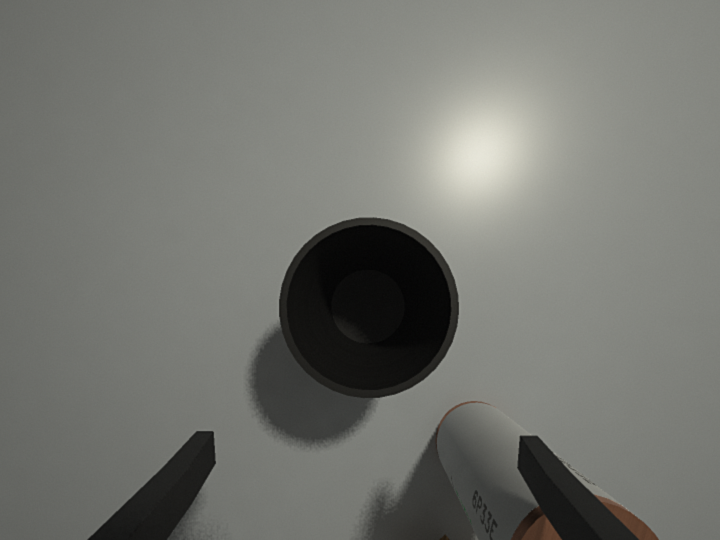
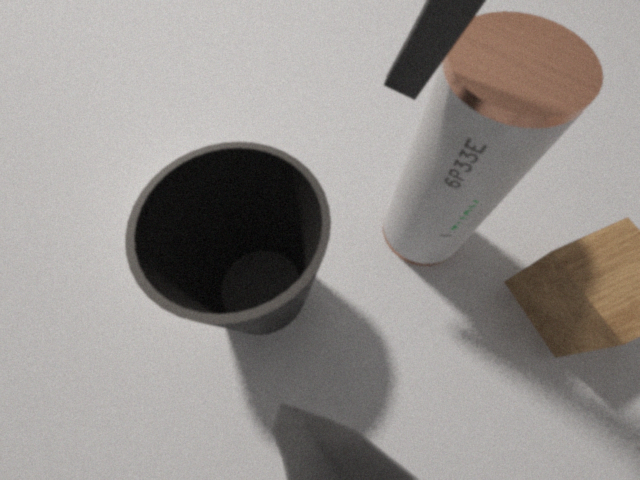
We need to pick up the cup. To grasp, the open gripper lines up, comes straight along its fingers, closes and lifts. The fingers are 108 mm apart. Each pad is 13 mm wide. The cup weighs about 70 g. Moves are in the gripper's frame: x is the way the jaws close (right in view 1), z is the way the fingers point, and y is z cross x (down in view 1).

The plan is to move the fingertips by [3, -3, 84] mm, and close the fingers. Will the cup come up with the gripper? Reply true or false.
false

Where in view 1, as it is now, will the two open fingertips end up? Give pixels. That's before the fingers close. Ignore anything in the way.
[277, 351] and [467, 353]

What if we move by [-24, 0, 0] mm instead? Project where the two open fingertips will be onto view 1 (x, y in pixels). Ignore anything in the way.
[148, 446] and [450, 451]

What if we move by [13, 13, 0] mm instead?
[252, 479] and [552, 484]

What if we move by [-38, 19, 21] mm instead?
[147, 456] and [404, 460]

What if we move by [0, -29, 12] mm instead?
[223, 357] and [511, 360]
